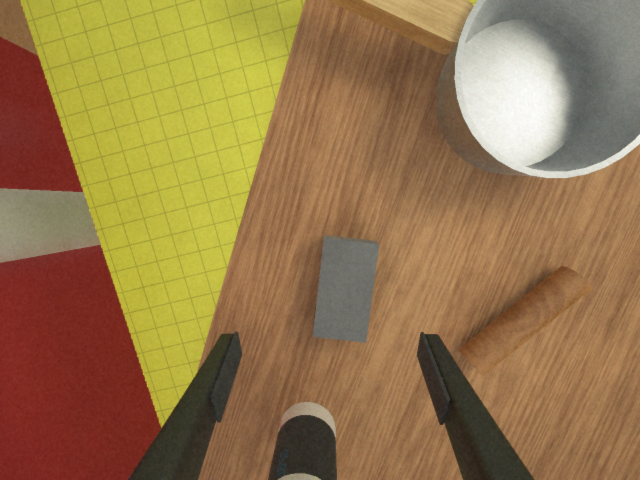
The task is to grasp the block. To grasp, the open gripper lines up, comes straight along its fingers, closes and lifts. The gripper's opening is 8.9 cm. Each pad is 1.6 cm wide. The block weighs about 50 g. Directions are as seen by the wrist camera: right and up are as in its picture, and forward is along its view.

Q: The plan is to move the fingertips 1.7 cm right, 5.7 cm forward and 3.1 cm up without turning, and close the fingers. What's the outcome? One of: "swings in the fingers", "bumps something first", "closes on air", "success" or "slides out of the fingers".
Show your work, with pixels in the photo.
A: Open fingertips: [286, 270] and [416, 270]
Their height above the table: 2.0 cm
Way in: clear.
The fingers overlap it by 0.3 cm from their tips.
Width at the pads: 3.9 cm
Once gripped, the pads press on it about 15° from head-on.
Weight: about 50 g
Center of mass: [344, 287]
The pads can hold that.
Answer: success
